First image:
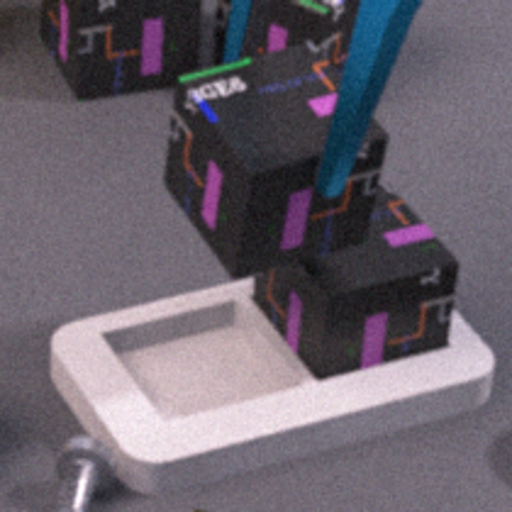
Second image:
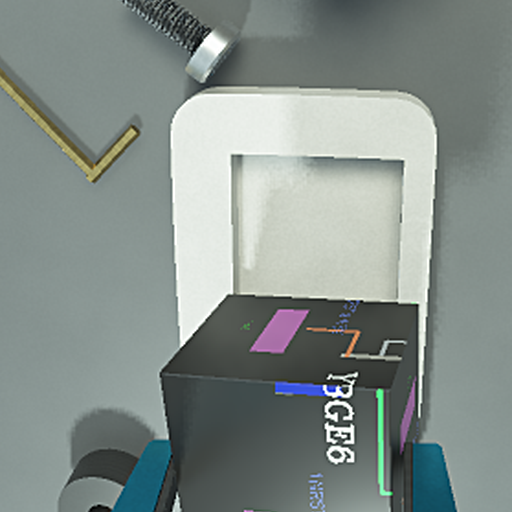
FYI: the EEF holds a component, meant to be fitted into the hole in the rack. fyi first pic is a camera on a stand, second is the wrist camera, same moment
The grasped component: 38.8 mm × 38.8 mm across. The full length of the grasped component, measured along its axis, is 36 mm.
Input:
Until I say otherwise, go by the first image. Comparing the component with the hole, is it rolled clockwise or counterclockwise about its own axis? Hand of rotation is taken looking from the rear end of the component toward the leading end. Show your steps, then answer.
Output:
Across its leading end, its midline runs from [197, 232] to [328, 195]
Matched to the hole, that would run from [195, 230] to [330, 197]
So it's rolled about 3° counterclockwise
So: counterclockwise

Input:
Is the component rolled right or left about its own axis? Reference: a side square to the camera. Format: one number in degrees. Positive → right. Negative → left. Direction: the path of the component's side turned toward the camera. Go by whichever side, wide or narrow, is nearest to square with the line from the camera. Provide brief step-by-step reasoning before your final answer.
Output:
Across its leading end, its midline runs from [197, 232] to [328, 195]
Square to the camera, that would run from [189, 201] to [338, 226]
So it's rolled about 35° right
So: +35

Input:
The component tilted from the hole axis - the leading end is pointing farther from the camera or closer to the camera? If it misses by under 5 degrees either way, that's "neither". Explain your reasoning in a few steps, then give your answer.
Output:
If it were straight, the component would be seen about 56° from end-on
It's seen about 48° from end-on
Its rear end leans 56 - 48 = 8° closer to the camera, so its leading end points farther from the camera
So: farther

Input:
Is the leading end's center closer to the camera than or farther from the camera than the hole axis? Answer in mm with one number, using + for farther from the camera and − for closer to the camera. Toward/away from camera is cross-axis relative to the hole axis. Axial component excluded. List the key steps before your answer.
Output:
The first image: leading end at [263, 213], hole at [200, 359]
The second image: leading end at [325, 386], hole at [315, 239]
Let g be the gap along the axis, d the offset away from the first image's camera, and s the offset to the right in the first image
s ≈ 13.6 mm
In the first image it looks 38.3 mm out along the axis: 0.79 g + 0.61 d - 0.01 s = 38.3
In the second image it looks 10.3 mm across the axis (right is positive): 0.97 d - 0.24 s = 10.3
Solving: g = 37.9 mm, d = 14.0 mm
So: +14.0

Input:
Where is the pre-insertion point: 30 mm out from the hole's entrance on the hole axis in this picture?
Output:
[207, 266]

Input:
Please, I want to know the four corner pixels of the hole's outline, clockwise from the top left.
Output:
[99, 333], [235, 299], [304, 385], [163, 422]

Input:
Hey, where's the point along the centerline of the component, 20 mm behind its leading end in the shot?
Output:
[274, 154]

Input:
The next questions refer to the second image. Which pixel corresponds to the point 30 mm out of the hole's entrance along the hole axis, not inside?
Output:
[301, 286]

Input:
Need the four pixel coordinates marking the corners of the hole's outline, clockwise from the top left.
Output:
[230, 153], [404, 159], [396, 321], [234, 313]

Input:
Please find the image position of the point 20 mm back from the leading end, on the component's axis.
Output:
[301, 435]

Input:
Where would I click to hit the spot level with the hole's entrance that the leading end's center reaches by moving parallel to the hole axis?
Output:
[338, 312]

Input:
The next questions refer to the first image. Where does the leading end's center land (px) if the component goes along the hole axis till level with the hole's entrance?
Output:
[254, 330]
